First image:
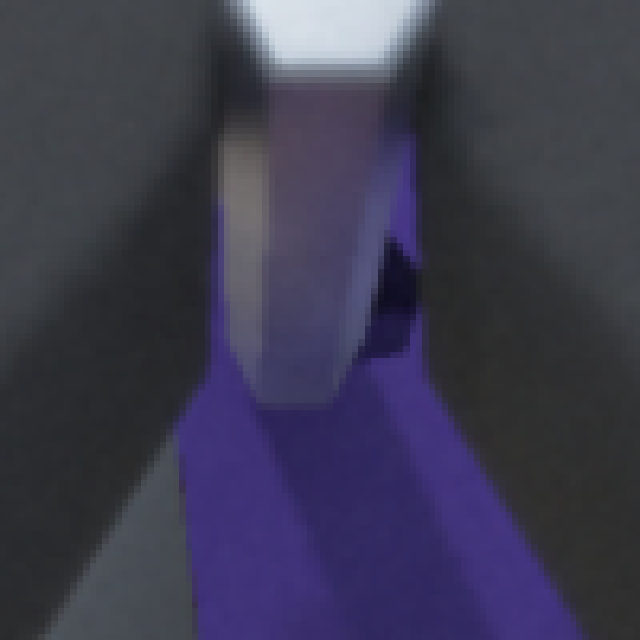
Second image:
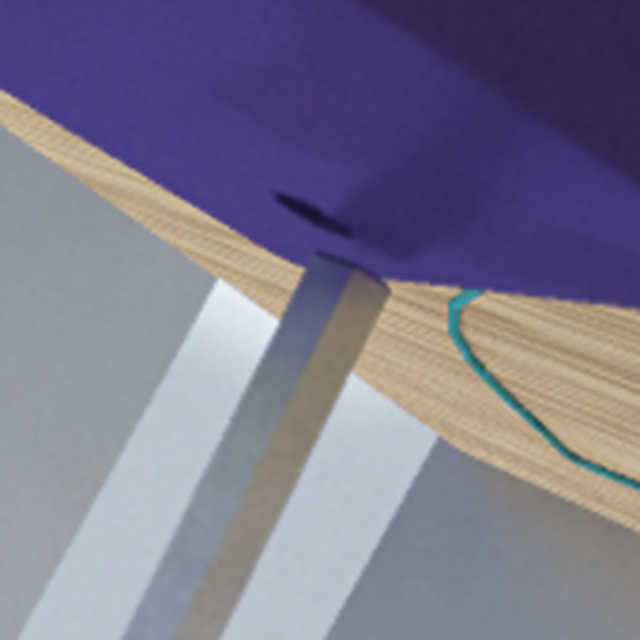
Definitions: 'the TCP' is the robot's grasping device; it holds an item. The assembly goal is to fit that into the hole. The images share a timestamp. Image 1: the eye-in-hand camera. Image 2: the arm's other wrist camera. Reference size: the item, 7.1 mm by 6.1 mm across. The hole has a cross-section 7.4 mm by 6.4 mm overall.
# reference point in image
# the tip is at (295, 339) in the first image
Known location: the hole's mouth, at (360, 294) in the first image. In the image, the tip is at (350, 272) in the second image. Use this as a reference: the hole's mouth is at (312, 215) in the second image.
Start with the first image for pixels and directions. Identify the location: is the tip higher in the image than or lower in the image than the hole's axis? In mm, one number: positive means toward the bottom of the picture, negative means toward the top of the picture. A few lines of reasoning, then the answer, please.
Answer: Tip at (295, 339), hole at (360, 294)
Gap along the axis ≈ 2.5 mm
Pushed straight in, it lands at (294, 352)
Its miss has a component of 58.7 px toward the bottom of the picture
Scale that way ≈ 20.7 px/mm
Offset = 58.7 / 20.7 = 2.8 mm
So: +2.8

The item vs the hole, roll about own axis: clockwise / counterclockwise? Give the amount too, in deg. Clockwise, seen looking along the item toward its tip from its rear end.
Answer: 10 degrees clockwise

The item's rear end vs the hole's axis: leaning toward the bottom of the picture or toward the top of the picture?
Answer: Down

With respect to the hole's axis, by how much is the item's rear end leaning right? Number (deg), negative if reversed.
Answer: 0
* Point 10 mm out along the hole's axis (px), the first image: (366, 238)
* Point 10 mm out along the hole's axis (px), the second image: (245, 334)
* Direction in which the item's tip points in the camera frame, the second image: [0.45, -0.89, 0.08]
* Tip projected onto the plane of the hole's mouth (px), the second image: (367, 242)
